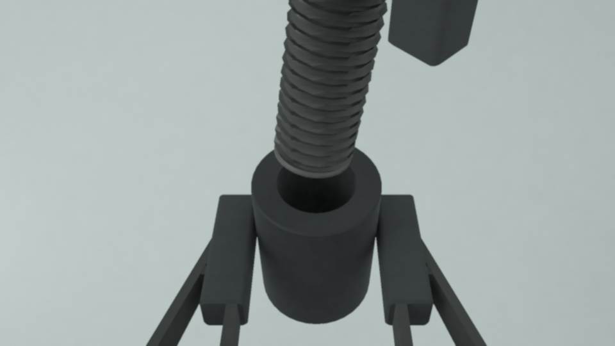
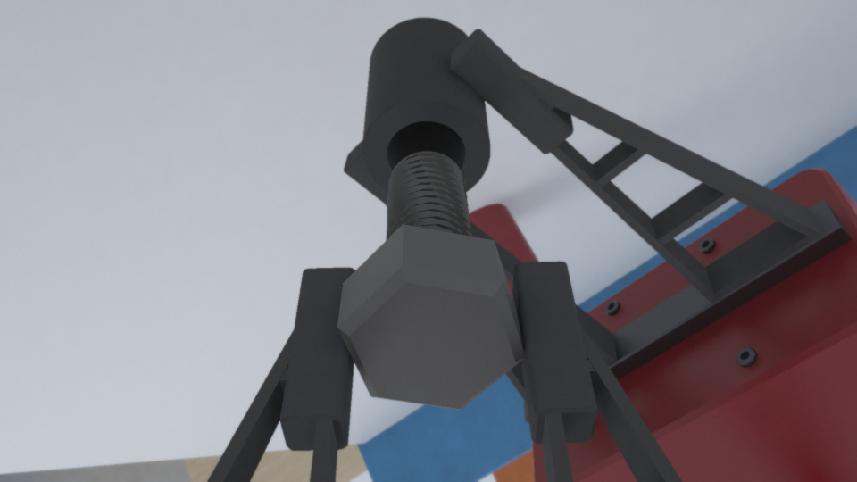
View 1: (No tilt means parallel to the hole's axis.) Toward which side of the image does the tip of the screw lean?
Left

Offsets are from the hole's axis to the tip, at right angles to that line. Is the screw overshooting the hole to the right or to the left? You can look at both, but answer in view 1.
left

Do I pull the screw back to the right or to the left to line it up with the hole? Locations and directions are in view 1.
right

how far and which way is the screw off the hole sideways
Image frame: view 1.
1 mm left

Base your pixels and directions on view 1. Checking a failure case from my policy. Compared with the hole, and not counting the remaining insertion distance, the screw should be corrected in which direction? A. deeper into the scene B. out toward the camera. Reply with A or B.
A

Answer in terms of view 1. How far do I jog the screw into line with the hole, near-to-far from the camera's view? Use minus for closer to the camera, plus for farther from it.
+1 mm

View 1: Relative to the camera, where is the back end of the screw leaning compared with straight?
Away from the camera

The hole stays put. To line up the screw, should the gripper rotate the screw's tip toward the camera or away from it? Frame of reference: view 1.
Rotate the tip 6° away from the camera.
